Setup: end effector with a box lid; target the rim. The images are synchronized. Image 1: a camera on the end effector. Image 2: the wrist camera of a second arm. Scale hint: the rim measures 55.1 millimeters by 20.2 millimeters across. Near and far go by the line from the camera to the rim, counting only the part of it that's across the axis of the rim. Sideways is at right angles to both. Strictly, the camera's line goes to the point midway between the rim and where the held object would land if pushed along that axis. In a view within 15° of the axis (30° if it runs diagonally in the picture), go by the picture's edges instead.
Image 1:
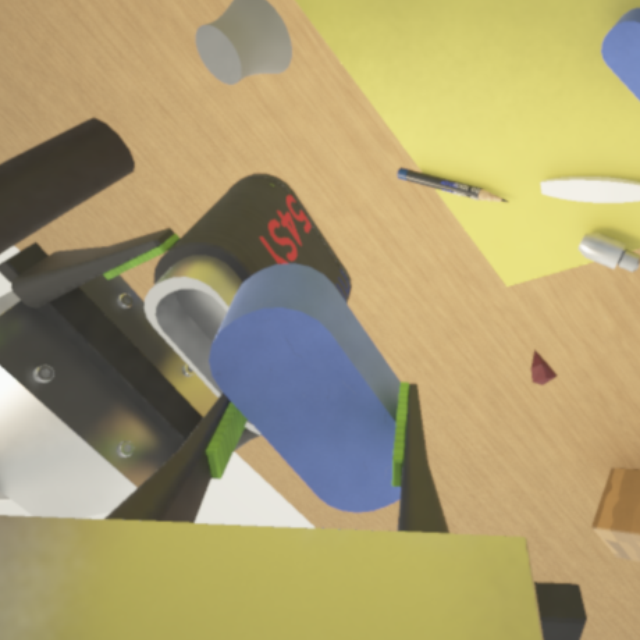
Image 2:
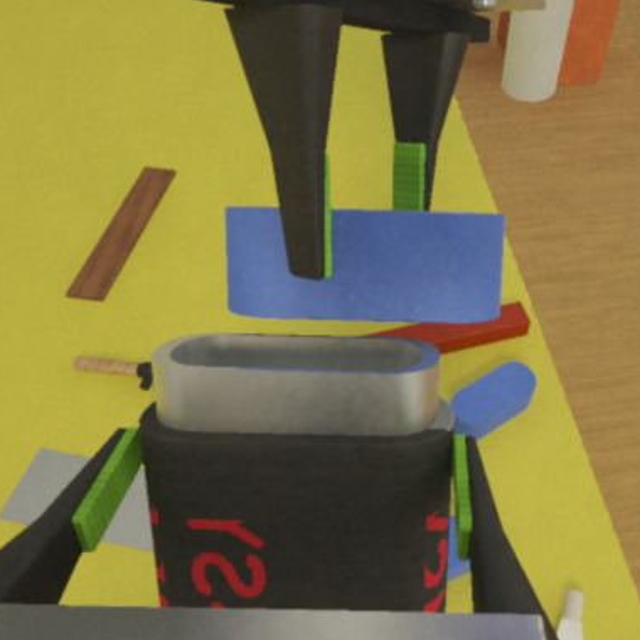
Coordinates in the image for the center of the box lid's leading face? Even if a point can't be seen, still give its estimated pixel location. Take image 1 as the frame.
[328, 364]

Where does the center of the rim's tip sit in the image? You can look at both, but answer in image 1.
[231, 363]

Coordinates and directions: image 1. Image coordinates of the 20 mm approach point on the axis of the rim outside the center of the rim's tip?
[203, 416]

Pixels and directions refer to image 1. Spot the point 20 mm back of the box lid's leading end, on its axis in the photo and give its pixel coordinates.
[324, 413]

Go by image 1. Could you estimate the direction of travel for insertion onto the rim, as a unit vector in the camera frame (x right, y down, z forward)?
[-0.02, -0.47, 0.88]

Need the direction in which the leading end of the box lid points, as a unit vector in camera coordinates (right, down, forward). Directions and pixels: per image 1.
[-0.12, -0.42, 0.90]

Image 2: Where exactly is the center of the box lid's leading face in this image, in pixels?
[365, 310]

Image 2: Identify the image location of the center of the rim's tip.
[298, 351]

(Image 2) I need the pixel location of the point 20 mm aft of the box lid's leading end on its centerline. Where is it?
[366, 222]

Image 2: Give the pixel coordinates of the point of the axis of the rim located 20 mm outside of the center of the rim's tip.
[295, 250]

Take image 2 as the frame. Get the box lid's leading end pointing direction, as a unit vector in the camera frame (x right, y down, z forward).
[-0.03, 0.98, 0.19]

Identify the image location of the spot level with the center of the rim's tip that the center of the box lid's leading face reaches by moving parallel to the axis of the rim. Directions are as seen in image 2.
[365, 317]

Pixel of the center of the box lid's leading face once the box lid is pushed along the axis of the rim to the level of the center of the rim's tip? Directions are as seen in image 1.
[329, 360]

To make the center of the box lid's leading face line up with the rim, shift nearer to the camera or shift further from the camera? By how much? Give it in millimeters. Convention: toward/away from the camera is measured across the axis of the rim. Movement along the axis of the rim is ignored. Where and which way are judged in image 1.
further, 11 mm

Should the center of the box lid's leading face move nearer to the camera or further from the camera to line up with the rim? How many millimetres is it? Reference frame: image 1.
further, 11 mm

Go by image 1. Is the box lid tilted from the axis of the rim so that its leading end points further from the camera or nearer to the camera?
further

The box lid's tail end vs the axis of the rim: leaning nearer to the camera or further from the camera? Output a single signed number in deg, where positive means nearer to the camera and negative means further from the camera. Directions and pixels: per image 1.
5.3

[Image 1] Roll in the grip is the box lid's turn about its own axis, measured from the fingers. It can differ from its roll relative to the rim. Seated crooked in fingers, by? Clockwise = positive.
-30.1°

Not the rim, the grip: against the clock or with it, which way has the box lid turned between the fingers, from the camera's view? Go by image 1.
against

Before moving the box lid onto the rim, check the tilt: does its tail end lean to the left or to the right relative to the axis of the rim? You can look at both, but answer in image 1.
right

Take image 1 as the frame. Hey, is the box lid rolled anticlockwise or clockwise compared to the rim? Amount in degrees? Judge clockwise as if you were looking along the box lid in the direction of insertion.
clockwise, 0.1°

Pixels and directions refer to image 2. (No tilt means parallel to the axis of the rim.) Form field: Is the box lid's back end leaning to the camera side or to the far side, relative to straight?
The back end leans 6.7° to the far side.

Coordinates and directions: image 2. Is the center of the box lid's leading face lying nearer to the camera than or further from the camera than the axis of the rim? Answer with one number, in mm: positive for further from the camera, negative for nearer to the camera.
22

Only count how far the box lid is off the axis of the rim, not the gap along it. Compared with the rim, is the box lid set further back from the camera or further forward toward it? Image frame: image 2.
Further back
